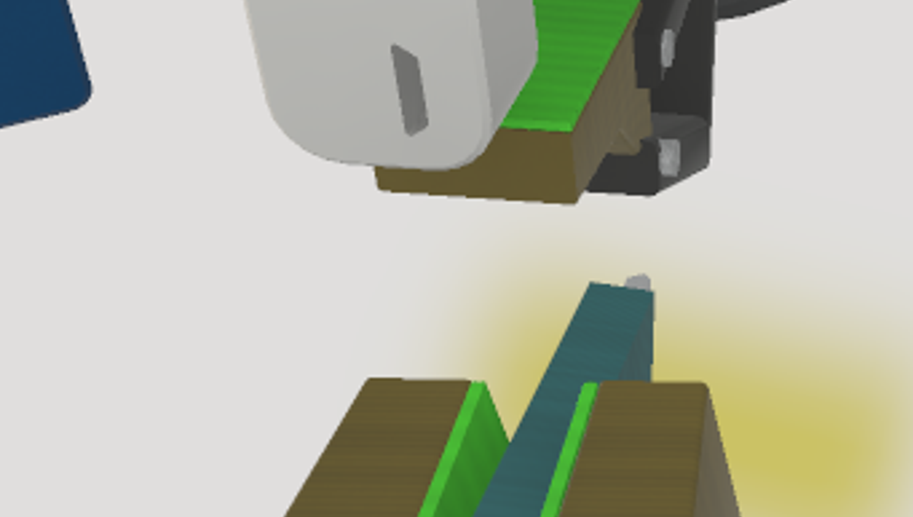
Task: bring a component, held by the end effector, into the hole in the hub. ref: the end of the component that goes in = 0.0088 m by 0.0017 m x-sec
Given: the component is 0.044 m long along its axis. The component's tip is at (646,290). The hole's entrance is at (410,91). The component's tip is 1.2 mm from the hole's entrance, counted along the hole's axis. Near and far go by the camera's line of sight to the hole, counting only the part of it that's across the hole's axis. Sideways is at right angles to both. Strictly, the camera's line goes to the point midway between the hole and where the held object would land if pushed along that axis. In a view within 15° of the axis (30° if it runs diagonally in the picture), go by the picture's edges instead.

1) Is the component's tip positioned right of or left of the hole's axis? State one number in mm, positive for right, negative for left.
26.6

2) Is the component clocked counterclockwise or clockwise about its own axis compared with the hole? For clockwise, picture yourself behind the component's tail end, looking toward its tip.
Clockwise

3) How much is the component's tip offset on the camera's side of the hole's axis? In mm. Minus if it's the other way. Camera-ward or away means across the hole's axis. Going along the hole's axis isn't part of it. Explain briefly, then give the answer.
Tip at (646,290), hole at (410,91)
Gap along the axis ≈ 1.2 mm
Pushed straight in, it lands at (649,283)
Its miss has a component of 69.2 px away from the camera
Scale that way ≈ 8.71 px/mm
Offset = 69.2 / 8.71 = 7.9 mm
Answer: -7.9
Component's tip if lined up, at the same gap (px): (406,98)
